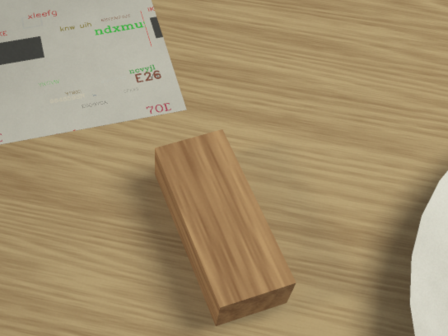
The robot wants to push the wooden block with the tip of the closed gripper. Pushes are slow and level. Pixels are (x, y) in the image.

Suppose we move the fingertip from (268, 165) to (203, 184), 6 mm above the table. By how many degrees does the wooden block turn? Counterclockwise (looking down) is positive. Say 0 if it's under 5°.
23
